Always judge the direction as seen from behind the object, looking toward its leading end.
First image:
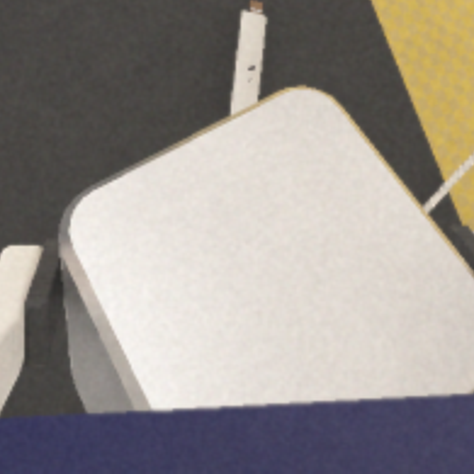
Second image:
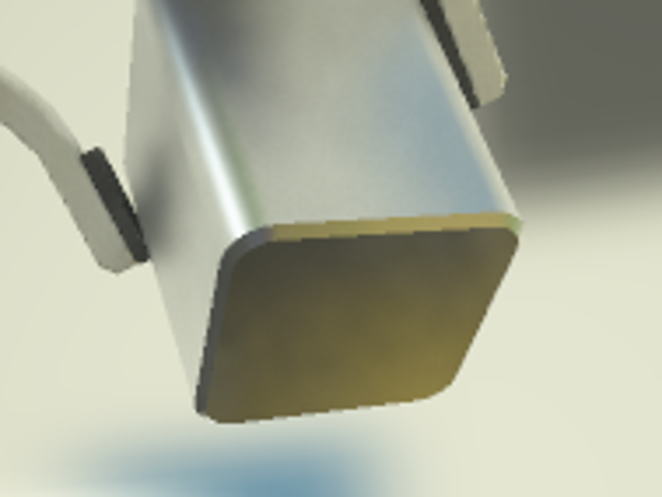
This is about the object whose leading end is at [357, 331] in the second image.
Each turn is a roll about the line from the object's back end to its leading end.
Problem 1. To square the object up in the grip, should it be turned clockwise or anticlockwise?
clockwise
